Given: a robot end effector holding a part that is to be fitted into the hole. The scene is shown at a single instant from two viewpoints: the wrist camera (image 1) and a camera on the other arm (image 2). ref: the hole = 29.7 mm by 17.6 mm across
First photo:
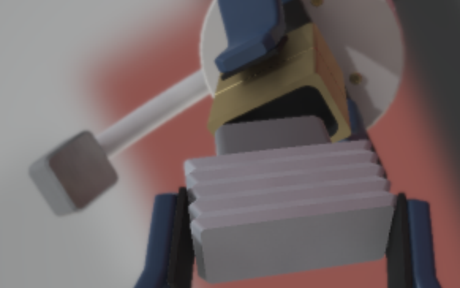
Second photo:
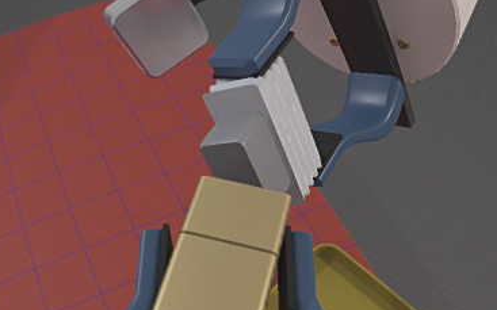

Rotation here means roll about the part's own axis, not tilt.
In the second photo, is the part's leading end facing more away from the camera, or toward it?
toward
